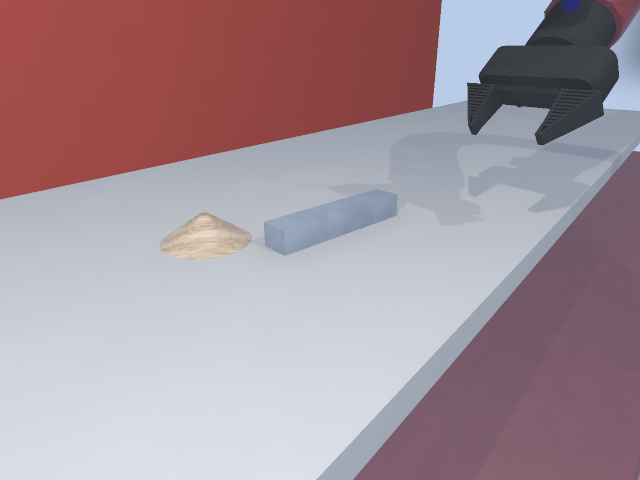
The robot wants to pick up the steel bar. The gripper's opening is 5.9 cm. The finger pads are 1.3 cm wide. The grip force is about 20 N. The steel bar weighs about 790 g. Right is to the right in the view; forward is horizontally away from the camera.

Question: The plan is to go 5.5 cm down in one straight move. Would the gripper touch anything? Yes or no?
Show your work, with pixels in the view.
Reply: Path of the gripper's tip: (503, 134) to (494, 194)
Height above the table: 9.3 cm to 3.8 cm
Nothing is in the way.
Answer: No
